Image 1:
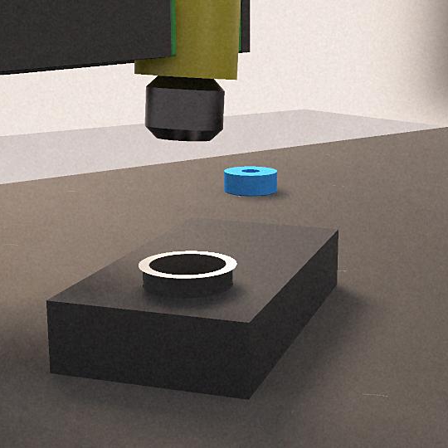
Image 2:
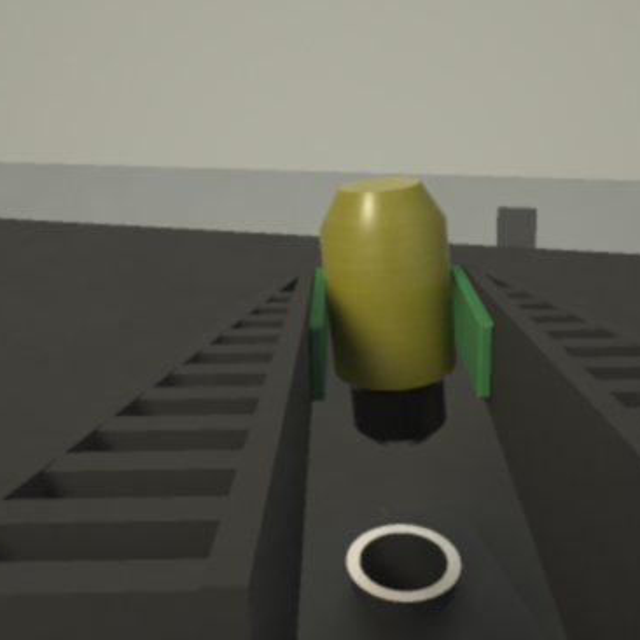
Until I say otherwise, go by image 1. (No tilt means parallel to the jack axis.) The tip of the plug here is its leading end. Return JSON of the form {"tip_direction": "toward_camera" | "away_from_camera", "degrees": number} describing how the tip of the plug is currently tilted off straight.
{"tip_direction": "toward_camera", "degrees": 4}

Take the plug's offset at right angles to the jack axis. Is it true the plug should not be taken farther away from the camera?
Yes

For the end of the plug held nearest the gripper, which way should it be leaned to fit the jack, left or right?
left

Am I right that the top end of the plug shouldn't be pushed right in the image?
Yes
